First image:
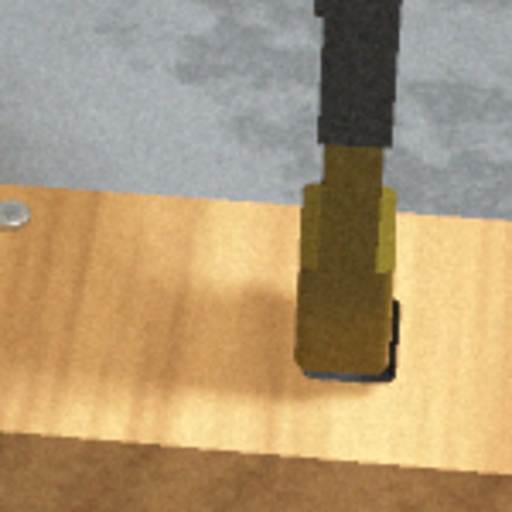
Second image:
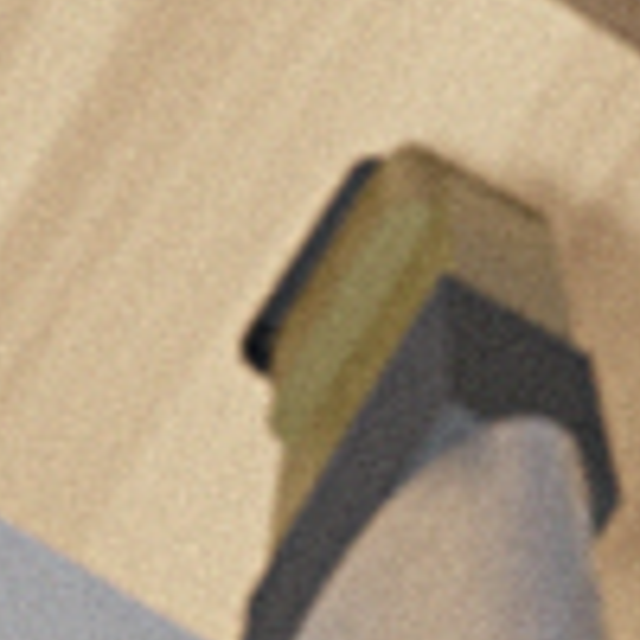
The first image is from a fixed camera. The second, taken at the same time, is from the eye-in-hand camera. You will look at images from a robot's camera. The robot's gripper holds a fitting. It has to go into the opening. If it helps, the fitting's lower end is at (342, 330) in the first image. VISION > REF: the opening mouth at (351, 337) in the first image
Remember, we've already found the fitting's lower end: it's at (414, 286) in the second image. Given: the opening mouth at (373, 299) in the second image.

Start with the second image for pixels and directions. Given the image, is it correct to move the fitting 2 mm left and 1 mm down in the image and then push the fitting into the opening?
No. Turn the fitting 2° clockwise, as seen from its back end. Then make that move, and slide it straight in.

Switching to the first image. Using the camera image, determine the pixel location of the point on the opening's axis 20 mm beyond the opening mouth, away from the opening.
(361, 178)

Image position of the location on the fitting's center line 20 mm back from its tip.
(351, 169)

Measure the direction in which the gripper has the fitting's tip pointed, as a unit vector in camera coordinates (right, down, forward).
[0.04, 0.76, 0.64]

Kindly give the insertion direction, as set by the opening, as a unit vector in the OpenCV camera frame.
[0.04, 0.76, 0.64]

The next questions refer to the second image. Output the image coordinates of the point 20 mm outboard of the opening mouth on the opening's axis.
(369, 422)

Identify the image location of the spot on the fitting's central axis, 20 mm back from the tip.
(416, 409)

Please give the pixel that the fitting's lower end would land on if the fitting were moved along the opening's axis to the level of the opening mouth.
(414, 271)

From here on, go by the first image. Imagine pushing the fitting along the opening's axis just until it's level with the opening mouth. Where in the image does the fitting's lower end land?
(340, 352)
